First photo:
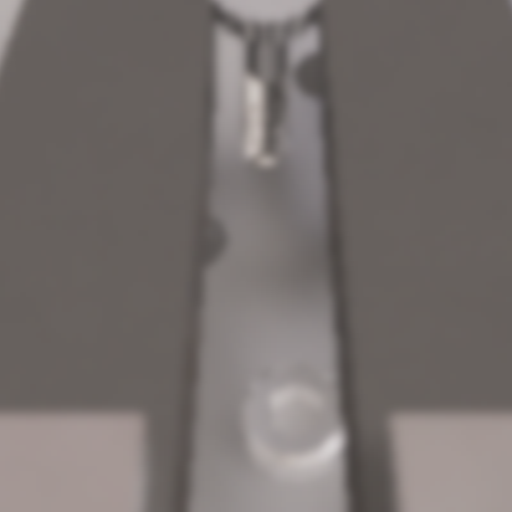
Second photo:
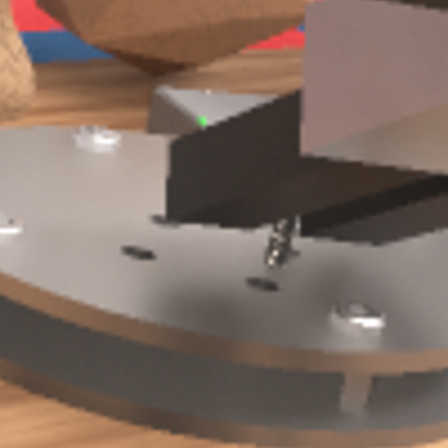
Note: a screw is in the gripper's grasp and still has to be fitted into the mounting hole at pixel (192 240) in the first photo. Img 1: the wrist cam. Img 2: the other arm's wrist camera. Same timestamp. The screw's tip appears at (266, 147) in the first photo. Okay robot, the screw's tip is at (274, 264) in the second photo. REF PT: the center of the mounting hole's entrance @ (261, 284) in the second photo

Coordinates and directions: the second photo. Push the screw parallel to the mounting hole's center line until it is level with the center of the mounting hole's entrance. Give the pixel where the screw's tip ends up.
(274, 266)

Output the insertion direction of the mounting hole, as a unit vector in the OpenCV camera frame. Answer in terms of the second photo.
[-0.19, 0.91, 0.38]

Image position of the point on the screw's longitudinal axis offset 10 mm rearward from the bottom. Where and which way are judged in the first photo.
(266, 42)

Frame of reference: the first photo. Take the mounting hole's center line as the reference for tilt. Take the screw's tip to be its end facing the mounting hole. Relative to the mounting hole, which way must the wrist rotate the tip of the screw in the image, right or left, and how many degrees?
Right, 3 degrees

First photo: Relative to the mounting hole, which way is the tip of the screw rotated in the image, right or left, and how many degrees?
Left, 3 degrees

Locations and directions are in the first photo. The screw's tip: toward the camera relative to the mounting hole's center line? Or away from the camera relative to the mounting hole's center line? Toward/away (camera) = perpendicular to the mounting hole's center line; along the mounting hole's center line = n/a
Away

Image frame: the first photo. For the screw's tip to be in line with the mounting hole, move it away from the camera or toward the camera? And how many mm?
6.1 mm toward

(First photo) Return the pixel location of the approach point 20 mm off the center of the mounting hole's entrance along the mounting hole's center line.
(165, 32)

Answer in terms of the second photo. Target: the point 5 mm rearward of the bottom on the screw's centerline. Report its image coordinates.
(284, 224)

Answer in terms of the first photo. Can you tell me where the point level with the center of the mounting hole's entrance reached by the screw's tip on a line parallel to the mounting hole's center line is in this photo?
(266, 149)

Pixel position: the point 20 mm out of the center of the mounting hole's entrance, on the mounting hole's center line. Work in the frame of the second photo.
(297, 120)
